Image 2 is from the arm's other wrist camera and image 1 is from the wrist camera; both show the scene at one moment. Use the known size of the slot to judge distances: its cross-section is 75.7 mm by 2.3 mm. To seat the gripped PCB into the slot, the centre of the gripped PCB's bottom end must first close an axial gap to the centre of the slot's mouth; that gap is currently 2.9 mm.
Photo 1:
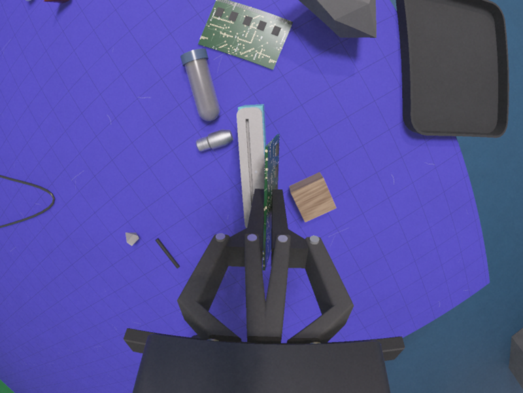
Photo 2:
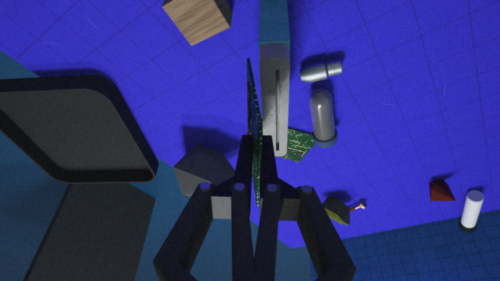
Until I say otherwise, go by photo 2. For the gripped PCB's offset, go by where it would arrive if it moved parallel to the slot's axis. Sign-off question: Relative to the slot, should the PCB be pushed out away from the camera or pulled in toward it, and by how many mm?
Out away from the camera, 9.9 mm
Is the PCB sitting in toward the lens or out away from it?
in
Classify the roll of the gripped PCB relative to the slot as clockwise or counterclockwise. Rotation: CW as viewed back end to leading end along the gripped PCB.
Clockwise
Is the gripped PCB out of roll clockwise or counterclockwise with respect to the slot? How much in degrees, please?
Clockwise, 4°
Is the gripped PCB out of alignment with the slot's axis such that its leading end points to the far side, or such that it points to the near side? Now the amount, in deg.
0°
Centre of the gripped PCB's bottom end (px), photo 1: (277, 186)
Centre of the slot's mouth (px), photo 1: (250, 171)
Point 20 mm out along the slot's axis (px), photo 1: (248, 179)
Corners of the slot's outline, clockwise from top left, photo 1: (245, 120), (248, 120), (255, 219), (252, 219)
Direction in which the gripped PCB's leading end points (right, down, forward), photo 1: [0.18, -0.34, 0.92]
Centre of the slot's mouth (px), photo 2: (277, 115)
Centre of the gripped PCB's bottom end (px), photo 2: (248, 108)
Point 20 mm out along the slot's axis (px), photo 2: (278, 139)
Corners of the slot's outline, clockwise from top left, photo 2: (275, 71), (279, 70), (279, 149), (276, 149)
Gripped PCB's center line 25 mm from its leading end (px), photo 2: (253, 137)
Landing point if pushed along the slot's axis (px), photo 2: (248, 104)
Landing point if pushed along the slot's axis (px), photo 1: (276, 185)
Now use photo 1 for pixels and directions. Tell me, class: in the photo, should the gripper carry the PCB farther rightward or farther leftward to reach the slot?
It should carry it farther leftward.
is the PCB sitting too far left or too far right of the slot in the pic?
too far right
